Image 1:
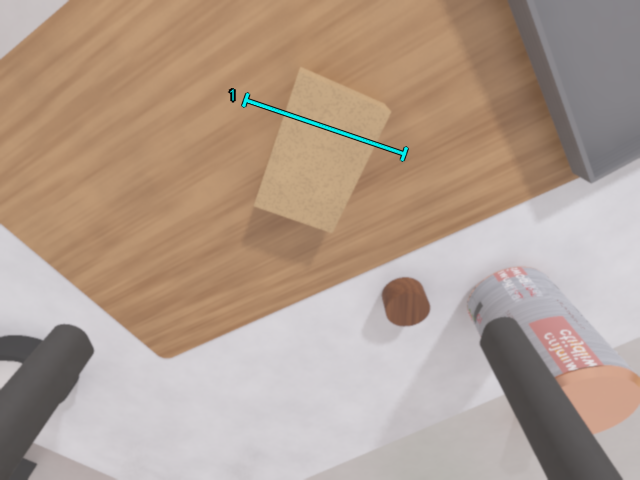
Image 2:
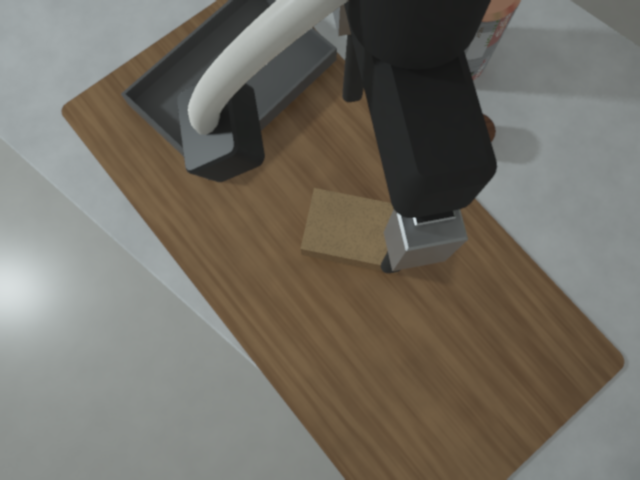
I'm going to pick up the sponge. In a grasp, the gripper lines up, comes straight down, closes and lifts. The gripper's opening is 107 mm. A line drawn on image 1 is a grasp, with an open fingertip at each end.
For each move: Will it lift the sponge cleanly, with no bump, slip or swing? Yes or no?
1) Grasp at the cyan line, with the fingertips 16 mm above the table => Yes
